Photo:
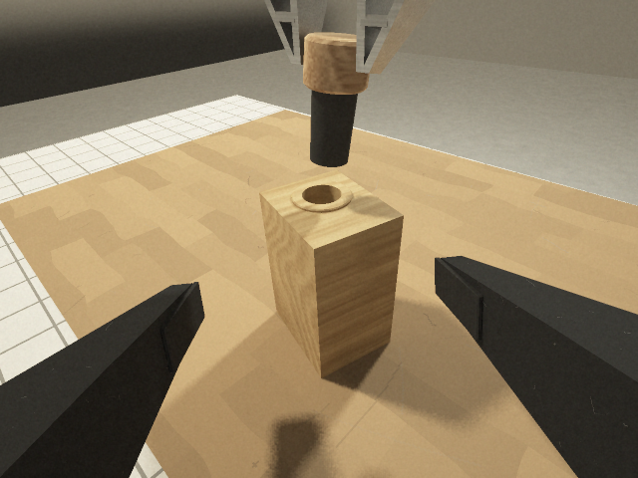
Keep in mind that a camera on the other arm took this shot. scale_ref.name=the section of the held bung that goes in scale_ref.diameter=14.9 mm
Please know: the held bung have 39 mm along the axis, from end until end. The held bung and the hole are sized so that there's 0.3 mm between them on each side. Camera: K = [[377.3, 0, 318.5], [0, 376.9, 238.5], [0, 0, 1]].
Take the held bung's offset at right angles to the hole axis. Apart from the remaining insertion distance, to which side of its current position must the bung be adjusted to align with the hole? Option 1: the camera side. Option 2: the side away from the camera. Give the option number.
2

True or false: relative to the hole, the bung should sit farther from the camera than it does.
True

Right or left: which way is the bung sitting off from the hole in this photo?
right

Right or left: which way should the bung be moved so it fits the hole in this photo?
left

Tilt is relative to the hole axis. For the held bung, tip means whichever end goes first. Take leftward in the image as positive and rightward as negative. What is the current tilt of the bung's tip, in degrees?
6°

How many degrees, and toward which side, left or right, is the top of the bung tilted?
6 degrees, right

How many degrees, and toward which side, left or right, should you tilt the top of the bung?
6 degrees, left
